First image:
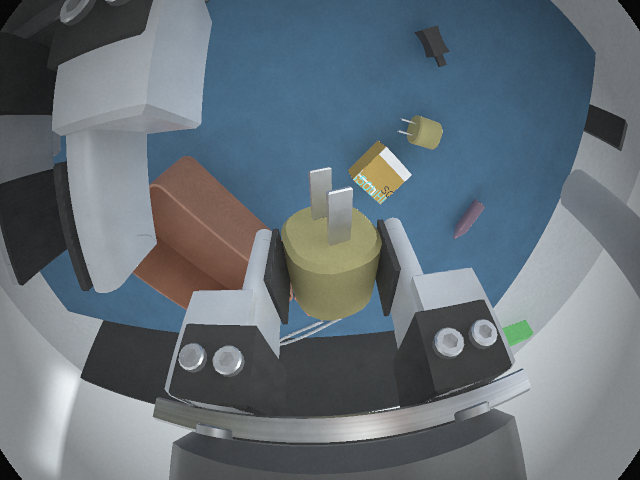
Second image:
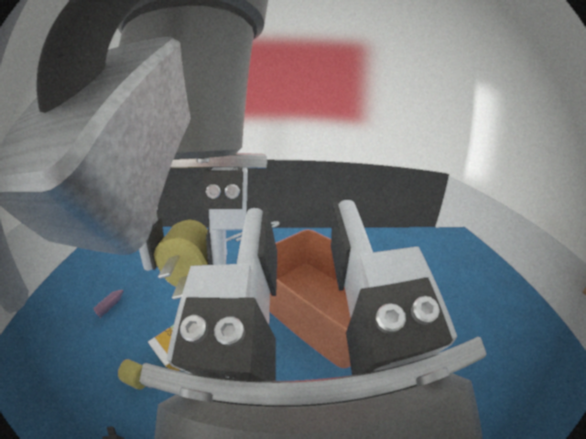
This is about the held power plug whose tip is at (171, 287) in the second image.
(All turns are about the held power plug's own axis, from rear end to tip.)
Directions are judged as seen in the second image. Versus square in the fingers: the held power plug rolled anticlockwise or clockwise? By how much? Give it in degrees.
20 degrees anticlockwise
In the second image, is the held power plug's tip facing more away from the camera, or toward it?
Toward
